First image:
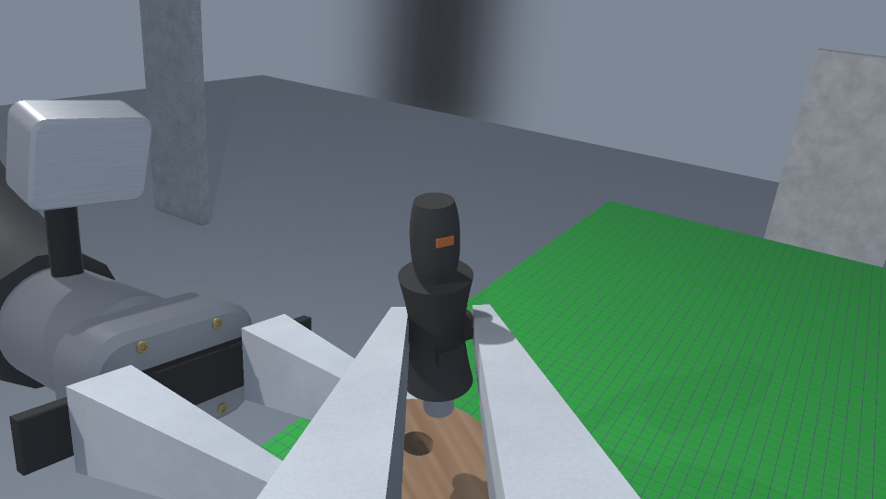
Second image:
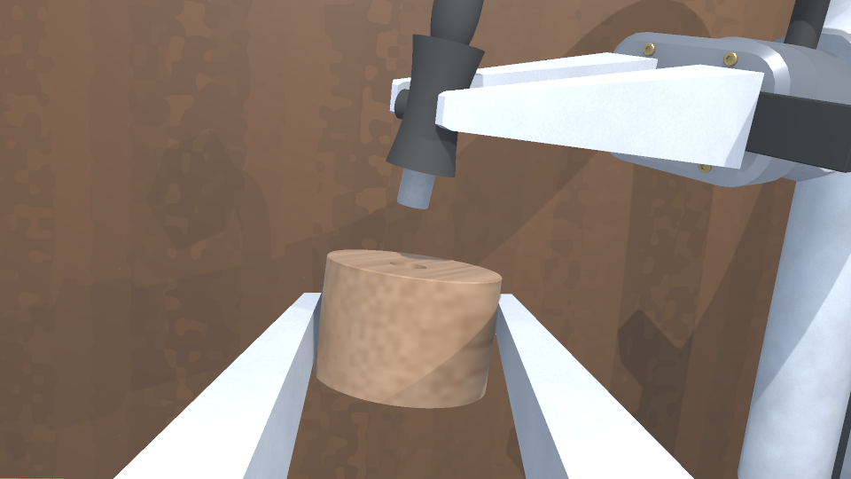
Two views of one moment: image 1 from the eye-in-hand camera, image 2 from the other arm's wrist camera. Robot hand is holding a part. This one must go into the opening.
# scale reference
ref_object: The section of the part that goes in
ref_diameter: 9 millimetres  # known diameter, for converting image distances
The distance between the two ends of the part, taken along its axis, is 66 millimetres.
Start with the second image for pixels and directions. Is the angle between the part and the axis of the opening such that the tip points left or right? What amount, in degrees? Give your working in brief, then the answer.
Tip at [412, 205]
50 mm back along its center line: [453, 24]
If it were straight, that would be at [436, 24]
The difference has a component of 17.0 px right
At about 3.69 px/mm, that's 17.0 / 3.69 = 4.6 mm
Its tail end leans asin(4.6 / 50) = 5° that way, so its tip points left
Answer: 5° left
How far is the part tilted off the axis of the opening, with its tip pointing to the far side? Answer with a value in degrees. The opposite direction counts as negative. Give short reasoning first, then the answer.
If it were straight, the part would be seen about 87° from end-on
It's seen about 81° from end-on
Its tail end leans 87 - 81 = 6° to the near side, so its tip points to the far side
Answer: 6
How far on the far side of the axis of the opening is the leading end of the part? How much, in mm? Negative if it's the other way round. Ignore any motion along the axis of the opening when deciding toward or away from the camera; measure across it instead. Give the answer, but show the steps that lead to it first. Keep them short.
The second image: tip at [412, 205], opening at [408, 265]
The first image: tip at [438, 408], opening at [417, 443]
Let g be the gap along the axis, d the offset away from the second image's camera, and s the offset to the right in the second image
s ≈ -1.1 mm
In the second image it looks 17.0 mm out along the axis: 0.99 g + 0.13 d = 17.0
In the first image it looks 4.6 mm across the axis (right is positive): 0.82 d - 0.57 s = 4.6
Solving: g = 16.5 mm, d = 4.8 mm
Answer: 4.8
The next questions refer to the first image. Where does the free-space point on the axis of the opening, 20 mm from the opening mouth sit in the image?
[425, 392]
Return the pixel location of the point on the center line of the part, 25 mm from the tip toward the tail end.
[437, 337]
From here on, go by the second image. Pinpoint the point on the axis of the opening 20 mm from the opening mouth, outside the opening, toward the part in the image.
[417, 193]
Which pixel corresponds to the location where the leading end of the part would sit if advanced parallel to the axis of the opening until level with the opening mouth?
[404, 262]
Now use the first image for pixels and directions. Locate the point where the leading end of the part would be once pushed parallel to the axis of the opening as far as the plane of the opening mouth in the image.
[431, 449]
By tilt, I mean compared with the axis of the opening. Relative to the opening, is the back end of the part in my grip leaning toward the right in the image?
No
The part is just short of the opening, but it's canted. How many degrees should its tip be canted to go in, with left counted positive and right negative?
+8°
